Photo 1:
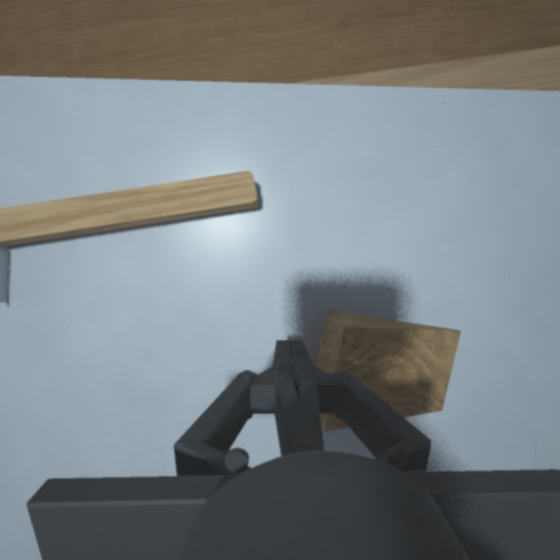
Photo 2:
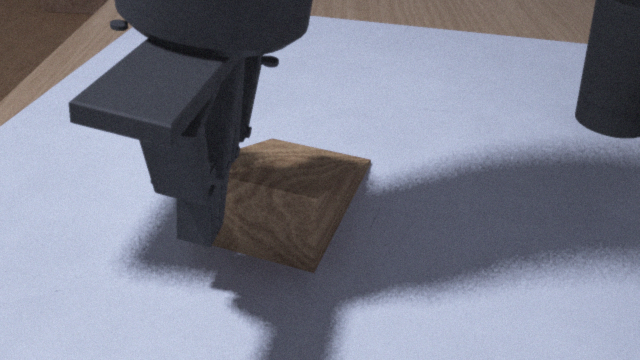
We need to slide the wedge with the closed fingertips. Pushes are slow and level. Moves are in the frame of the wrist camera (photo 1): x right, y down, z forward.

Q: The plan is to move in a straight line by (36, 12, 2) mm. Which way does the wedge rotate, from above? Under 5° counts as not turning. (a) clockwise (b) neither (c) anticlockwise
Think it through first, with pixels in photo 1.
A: The push goes from (289, 351) to (351, 370).
In photo 1, it goes mostly right.
The center of mass is at (374, 366). Projected to the push's height, it's at (386, 380).
The push's line passes through the center of mass.
Pushing right, through the center of mass, slides it with almost no turn.
Answer: b
